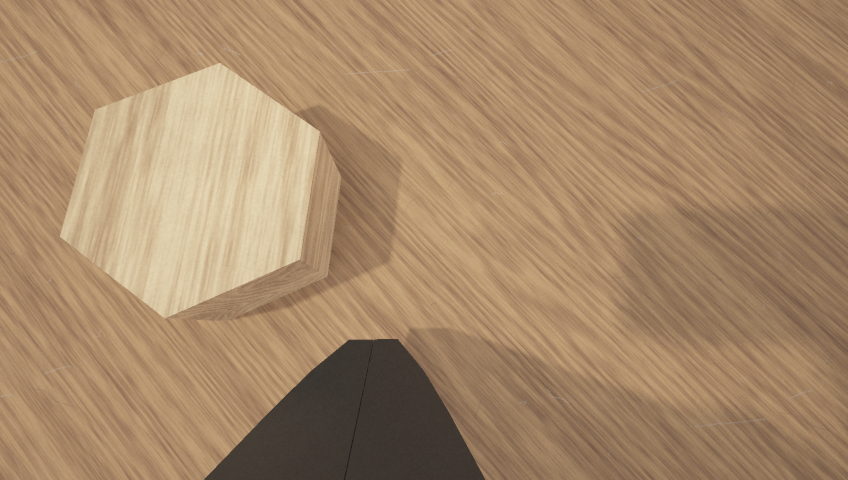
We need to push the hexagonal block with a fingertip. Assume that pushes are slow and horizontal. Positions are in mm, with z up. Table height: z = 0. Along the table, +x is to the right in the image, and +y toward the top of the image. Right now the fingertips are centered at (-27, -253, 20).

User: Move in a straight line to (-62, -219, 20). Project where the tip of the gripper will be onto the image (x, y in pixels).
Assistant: (251, 230)

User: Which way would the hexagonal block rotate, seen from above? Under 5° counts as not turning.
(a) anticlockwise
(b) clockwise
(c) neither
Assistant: c
